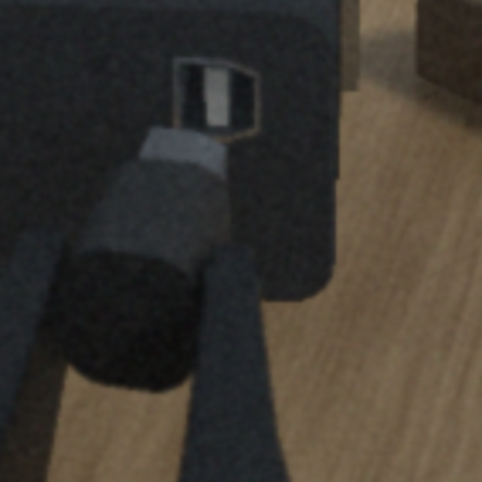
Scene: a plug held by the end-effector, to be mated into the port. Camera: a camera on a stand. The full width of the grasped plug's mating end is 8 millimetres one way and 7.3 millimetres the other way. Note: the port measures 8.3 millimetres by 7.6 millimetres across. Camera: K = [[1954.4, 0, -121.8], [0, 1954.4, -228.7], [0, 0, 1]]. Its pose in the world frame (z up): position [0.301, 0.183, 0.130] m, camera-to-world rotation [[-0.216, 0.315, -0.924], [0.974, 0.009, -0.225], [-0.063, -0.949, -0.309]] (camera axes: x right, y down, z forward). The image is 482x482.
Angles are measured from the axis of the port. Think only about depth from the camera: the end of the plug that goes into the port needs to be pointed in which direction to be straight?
Toward the camera
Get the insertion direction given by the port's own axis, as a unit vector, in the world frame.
[-1.00, 0.00, 0.00]
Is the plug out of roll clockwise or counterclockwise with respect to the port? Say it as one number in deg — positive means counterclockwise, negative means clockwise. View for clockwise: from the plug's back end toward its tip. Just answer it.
-1.1
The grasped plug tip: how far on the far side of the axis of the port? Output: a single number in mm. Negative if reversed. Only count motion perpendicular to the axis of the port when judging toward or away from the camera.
3.3
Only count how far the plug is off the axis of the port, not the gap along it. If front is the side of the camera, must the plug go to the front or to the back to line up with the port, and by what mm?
To the front, 3.3 mm.
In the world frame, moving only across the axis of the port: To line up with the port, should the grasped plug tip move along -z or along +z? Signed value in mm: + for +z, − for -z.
3.1
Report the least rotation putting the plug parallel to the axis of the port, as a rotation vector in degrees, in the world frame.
[0, 5, 5]
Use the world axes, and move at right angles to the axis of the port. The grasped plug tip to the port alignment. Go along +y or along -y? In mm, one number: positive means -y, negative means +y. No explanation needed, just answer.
-2.3
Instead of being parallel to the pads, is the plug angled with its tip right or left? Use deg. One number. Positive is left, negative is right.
-5.4
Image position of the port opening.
(216, 100)
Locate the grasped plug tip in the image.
(188, 167)
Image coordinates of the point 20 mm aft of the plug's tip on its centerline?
(152, 259)
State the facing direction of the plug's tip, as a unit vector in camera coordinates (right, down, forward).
[0.31, -0.22, 0.92]
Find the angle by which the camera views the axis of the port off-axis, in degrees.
28.0
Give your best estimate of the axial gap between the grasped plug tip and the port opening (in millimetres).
8.4
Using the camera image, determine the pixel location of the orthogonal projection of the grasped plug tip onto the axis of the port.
(211, 141)
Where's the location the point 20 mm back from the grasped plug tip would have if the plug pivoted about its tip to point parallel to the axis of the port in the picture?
(173, 280)
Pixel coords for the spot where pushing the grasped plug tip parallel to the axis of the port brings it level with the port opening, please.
(194, 126)
